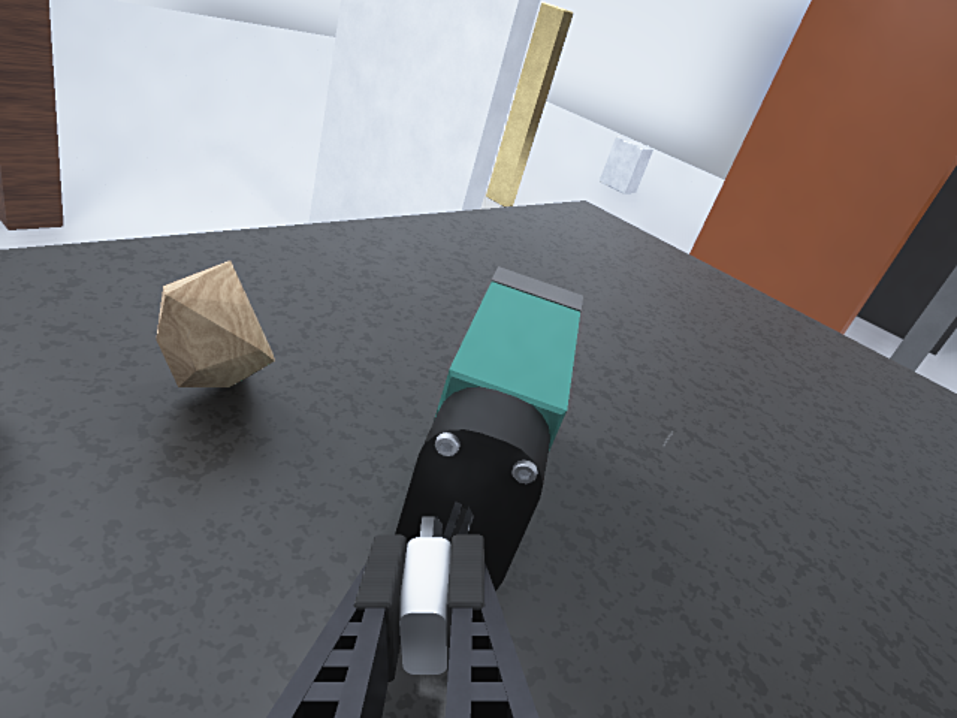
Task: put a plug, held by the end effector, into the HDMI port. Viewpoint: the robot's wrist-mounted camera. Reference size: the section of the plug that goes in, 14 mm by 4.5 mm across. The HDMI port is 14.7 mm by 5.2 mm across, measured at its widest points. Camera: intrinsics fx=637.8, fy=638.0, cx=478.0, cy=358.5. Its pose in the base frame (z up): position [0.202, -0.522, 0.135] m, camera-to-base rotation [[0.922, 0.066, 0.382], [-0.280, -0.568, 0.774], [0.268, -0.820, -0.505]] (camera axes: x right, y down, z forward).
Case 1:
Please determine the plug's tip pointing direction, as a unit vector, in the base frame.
[0.31, 0.95, -0.08]
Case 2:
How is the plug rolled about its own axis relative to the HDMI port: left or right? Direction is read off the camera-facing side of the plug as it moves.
left
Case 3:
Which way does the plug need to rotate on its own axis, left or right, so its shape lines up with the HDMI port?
right
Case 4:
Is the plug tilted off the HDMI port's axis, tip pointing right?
no
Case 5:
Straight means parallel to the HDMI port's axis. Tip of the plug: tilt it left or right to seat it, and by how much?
Right by 10°
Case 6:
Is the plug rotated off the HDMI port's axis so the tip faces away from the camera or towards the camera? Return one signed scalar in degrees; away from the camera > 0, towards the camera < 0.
+5
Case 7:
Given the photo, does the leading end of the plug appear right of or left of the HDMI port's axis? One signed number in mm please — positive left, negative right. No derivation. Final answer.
+4.5
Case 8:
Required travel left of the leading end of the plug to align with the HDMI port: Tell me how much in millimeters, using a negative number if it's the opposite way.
-4.5
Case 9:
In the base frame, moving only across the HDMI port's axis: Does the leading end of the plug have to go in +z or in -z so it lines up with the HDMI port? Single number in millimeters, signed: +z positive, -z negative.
+0.9
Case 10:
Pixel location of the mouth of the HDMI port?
[457, 527]
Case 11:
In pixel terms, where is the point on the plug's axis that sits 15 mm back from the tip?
[428, 590]
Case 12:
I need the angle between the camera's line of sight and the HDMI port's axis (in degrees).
45
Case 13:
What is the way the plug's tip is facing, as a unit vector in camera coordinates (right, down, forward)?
[0.00, -0.45, 0.89]
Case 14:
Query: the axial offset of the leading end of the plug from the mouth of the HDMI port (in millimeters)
5.3
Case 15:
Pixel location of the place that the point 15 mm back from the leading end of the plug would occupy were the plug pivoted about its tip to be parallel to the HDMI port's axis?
[415, 590]
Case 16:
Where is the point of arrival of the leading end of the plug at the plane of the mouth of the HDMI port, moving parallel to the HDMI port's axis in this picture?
[439, 523]
